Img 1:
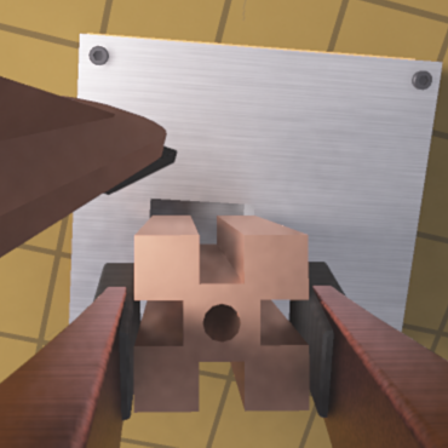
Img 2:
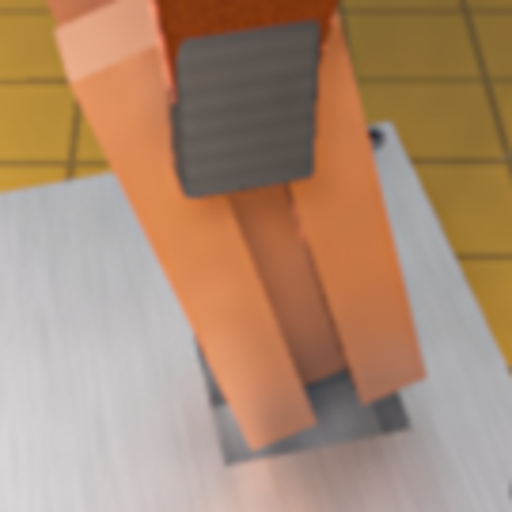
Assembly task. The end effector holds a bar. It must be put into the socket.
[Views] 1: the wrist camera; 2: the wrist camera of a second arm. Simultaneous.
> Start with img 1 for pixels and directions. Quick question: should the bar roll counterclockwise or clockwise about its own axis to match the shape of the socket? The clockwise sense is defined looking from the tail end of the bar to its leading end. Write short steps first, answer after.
Across its leading end, its midline runs from (152, 266) to (254, 266)
Matched to the socket, that would run from (152, 263) to (254, 269)
So it's rolled about 4° counterclockwise
Final answer: Clockwise
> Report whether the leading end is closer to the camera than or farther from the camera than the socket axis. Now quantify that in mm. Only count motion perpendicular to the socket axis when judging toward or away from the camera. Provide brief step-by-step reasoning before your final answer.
Img 1: leading end at (203, 266), socket at (199, 251)
Img 2: leading end at (311, 349), socket at (298, 378)
Let g be the gap along the axis, d the offset away from img 1's camera, and s the offset to the right in img 1
s ≈ 0.6 mm
In img 1 it looks 4.5 mm out along the axis: 0.33 g + 0.94 d = 4.5
In img 2 it looks 4.8 mm out along the axis: 0.69 g + 0.29 d + 0.66 s = 4.8
Solving: g = 5.1 mm, d = 3.0 mm
Final answer: Farther, 3.0 mm
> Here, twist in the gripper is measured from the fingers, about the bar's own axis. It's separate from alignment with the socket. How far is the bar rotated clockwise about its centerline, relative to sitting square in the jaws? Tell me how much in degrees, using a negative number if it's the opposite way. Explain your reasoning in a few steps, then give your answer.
Across its leading end, its midline runs from (152, 266) to (254, 266)
Square in the fingers, that would run from (152, 266) to (254, 266)
So it's rolled about 0°
Final answer: 0
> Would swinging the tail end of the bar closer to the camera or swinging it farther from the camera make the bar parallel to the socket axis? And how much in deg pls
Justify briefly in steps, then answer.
If it were straight, the bar would be seen about 21° from end-on
It's seen about 8° from end-on
Its tail end leans 21 - 8 = 13° closer to the camera, so its leading end points farther from the camera
Final answer: Farther, 13 degrees
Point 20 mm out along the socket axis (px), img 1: (202, 276)
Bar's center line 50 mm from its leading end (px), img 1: (214, 299)
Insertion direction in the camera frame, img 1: [-0.04, -0.19, 0.98]
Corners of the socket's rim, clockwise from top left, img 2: (193, 333), (363, 300), (413, 429), (224, 466)
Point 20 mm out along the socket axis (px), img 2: (293, 289)
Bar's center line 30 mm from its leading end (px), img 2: (263, 218)
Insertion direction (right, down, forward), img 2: [0.08, 0.61, 0.79]
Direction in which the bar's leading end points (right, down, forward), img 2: [0.29, 0.53, 0.80]
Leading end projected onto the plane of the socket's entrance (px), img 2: (312, 370)
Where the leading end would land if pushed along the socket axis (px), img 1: (202, 260)
